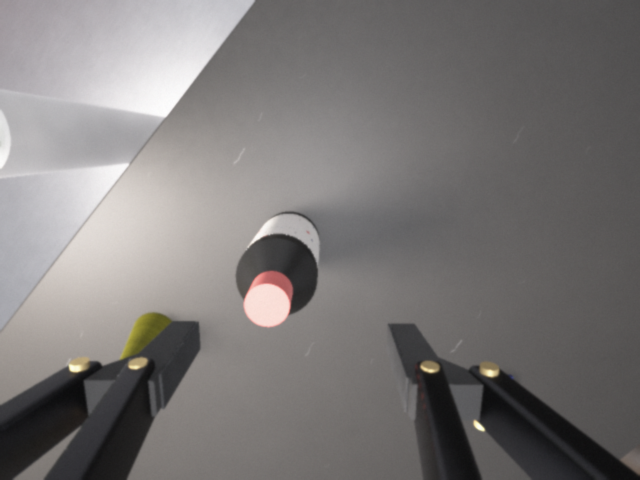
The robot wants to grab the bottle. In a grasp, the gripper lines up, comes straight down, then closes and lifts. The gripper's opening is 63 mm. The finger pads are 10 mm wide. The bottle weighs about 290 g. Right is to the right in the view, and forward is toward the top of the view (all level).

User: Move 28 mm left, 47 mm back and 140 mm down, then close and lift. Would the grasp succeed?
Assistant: No.

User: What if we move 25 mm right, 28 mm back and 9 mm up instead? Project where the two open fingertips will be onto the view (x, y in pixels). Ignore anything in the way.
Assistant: [272, 426] and [463, 429]

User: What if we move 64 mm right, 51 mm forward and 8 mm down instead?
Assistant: [391, 180] and [585, 181]
